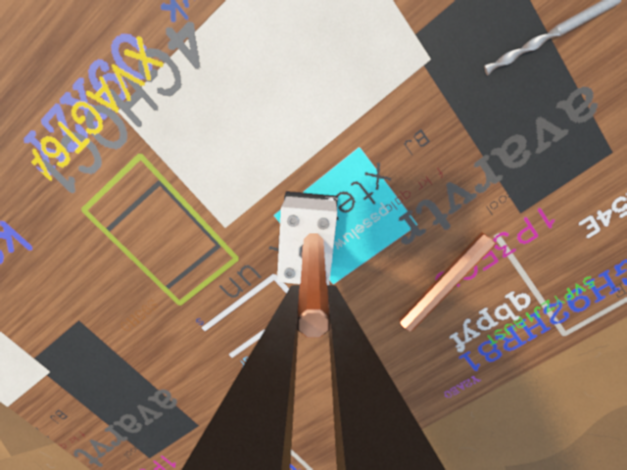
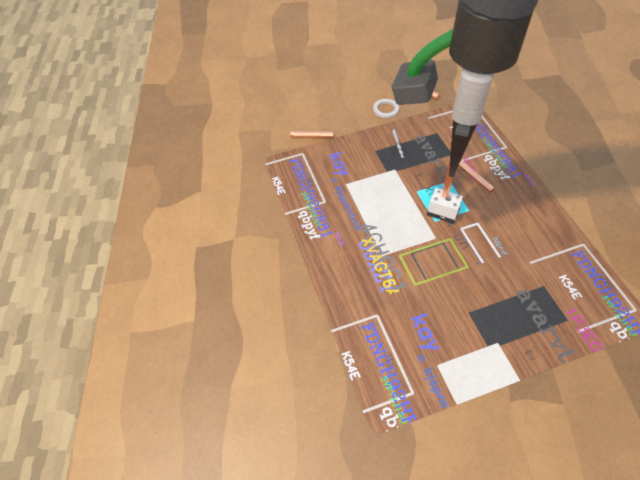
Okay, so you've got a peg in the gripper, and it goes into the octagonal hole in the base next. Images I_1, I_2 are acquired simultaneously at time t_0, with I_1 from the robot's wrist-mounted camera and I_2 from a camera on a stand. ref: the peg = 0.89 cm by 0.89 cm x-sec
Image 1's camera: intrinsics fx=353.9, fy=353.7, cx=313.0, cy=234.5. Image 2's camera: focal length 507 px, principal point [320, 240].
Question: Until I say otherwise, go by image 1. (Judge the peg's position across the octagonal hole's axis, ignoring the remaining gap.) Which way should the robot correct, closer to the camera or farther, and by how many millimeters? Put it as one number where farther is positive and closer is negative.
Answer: +5.4 mm
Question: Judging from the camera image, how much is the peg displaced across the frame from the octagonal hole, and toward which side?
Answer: 1.5 mm toward the right
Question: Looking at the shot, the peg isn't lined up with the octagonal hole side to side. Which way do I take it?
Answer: Left
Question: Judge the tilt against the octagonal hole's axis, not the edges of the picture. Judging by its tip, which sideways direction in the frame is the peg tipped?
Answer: Left
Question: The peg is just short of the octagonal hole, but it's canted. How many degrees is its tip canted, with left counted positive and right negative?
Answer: +2°
